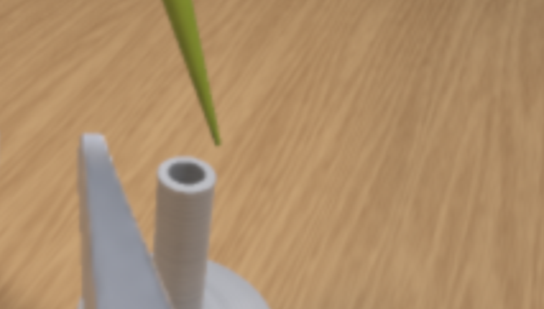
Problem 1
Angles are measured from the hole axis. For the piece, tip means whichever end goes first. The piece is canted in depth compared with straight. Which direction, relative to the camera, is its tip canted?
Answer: Toward the camera
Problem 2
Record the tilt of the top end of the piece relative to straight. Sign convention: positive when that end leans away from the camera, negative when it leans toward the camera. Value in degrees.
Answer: 16°
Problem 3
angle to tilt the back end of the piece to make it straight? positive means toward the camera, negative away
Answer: +16°
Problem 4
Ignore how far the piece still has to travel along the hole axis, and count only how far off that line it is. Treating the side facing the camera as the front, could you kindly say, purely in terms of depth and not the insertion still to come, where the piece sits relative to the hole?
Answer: Behind it
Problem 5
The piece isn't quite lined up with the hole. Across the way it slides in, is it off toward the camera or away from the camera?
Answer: away
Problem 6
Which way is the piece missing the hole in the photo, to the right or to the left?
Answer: It's missing it to the right.
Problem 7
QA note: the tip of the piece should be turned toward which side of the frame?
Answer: Left
